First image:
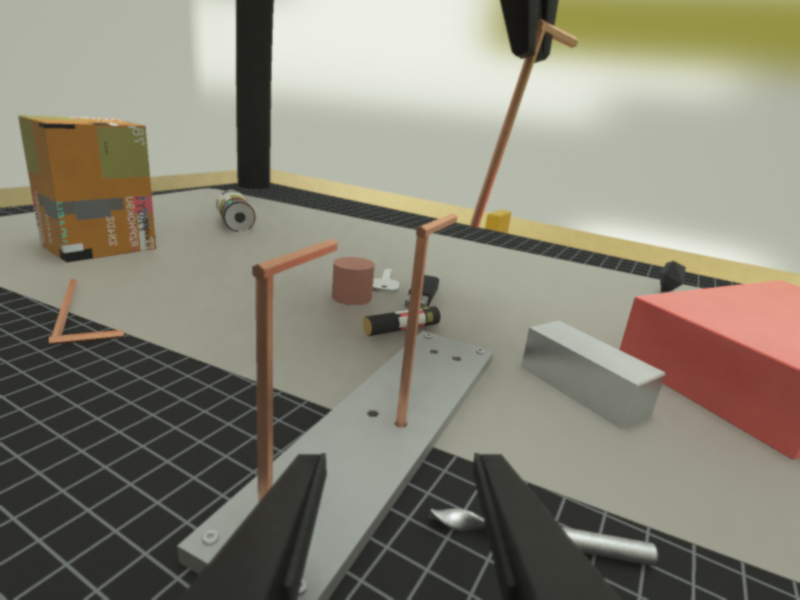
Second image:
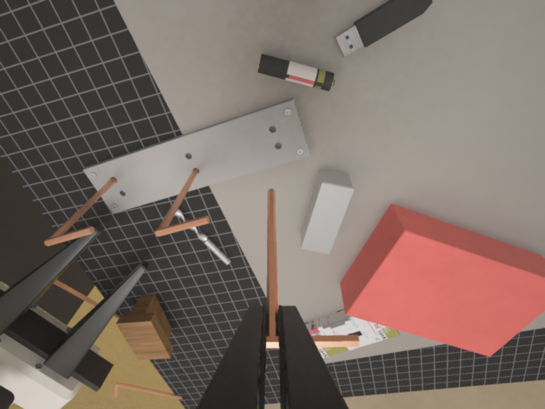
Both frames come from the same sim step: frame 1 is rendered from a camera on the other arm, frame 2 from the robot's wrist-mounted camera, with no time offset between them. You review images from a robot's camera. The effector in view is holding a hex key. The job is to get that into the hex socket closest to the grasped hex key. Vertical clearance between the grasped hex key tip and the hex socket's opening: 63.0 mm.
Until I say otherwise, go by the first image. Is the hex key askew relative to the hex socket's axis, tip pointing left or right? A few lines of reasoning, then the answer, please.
Tip at (473, 226)
50 mm back along its center line: (515, 103)
If it were straight, that would be at (493, 99)
The difference has a component of 21.8 px right
At about 2.65 px/mm, that's 21.8 / 2.65 = 8.2 mm
Its rear end leans asin(8.2 / 50) = 9° that way, so its tip points left
=> Left
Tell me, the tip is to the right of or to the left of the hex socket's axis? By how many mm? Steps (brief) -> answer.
Tip at (473, 226), hex socket at (456, 358)
Gap along the axis ≈ 63.0 mm
Pushed straight in, it lands at (453, 358)
Its miss has a component of 2.9 px left
Scale that way ≈ 2.15 px/mm
Offset = 2.9 / 2.15 = 1.3 mm
=> Left, 1.3 mm
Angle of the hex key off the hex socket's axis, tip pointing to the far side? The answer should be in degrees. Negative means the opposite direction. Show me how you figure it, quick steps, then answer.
If it were straight, the hex key would be seen about 78° from end-on
It's seen about 75° from end-on
Its rear end leans 78 - 75 = 3° to the near side, so its tip points to the far side
=> 3
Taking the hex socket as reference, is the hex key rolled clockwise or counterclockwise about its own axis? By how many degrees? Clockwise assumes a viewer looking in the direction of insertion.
Can't tell exactly from this view: somewhere between 53 degrees clockwise and 12 degrees clockwise. A closer look or another angle would help.
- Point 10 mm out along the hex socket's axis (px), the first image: (459, 339)
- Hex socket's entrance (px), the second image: (278, 145)
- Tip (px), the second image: (271, 191)
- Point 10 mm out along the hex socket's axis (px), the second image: (277, 151)
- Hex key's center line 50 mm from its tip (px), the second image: (272, 273)
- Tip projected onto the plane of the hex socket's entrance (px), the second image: (276, 144)
